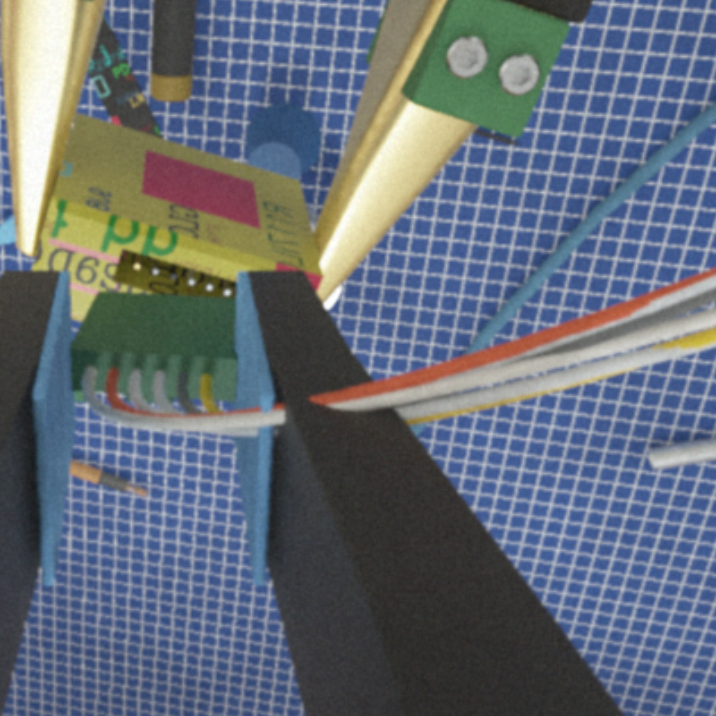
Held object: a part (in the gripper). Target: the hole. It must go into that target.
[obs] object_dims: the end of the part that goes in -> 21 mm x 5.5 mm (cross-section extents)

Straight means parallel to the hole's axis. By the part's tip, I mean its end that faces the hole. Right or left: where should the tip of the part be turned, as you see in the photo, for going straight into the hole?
left
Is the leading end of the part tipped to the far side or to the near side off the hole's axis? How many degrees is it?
far side, 5 degrees
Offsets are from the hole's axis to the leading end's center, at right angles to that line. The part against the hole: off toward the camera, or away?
toward the camera
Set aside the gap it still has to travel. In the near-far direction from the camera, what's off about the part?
It's too near the camera.
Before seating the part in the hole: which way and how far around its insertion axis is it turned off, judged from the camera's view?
counterclockwise 17°
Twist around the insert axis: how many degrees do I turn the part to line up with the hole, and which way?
17°, clockwise
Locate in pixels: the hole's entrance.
(182, 283)
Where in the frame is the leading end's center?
(169, 311)
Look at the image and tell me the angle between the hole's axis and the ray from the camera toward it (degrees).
26 degrees
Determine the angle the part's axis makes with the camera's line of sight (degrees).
24 degrees
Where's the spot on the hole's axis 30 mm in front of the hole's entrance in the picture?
(181, 384)
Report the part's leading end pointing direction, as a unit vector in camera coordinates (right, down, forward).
[0.14, -0.41, 0.90]
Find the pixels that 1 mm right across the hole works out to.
6.4
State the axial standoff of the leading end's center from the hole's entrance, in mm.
12.0 mm
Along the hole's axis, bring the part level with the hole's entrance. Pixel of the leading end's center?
(170, 275)
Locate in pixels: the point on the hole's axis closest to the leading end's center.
(182, 320)
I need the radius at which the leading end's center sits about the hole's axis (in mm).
2.4 mm
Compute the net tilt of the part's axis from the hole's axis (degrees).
8 degrees
